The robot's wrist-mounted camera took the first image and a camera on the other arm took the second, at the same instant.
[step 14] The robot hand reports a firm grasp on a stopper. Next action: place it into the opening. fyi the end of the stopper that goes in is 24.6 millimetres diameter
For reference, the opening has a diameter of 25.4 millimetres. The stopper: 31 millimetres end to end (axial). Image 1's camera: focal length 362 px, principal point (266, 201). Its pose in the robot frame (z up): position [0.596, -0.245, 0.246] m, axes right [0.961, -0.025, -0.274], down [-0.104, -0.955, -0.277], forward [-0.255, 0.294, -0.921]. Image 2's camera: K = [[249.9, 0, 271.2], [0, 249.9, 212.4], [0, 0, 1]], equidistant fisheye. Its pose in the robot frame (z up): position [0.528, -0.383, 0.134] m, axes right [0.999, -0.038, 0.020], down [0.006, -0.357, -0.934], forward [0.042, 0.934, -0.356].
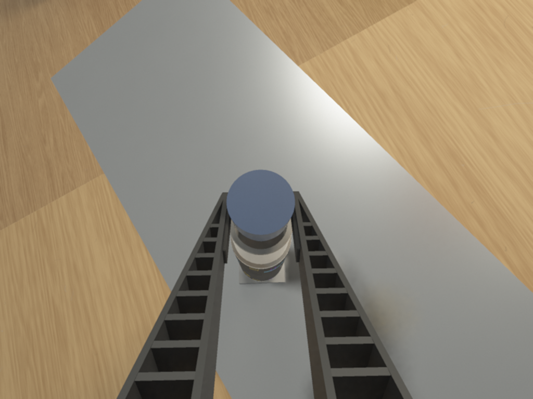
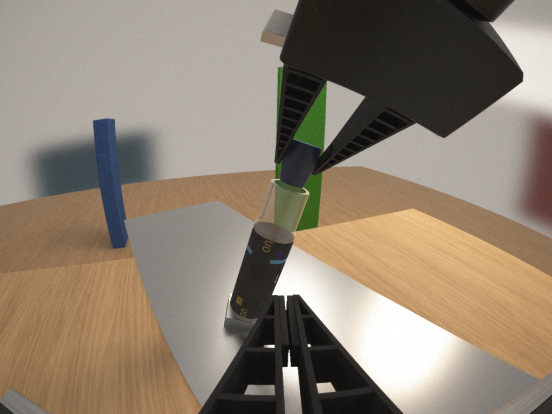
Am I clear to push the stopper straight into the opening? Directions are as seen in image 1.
Yes. It's lined up and straight, so push it straight in.
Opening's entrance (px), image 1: (260, 222)
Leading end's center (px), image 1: (261, 221)
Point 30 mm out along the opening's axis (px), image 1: (260, 204)
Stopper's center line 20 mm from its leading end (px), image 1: (260, 209)
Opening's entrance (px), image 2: (290, 186)
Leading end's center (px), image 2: (291, 182)
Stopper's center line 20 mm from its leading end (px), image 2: (300, 157)
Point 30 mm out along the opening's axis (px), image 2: (303, 148)
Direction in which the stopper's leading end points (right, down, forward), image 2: [-0.30, 0.89, 0.33]
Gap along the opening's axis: 2.7 mm
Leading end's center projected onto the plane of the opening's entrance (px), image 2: (290, 186)
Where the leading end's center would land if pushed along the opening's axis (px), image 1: (261, 222)
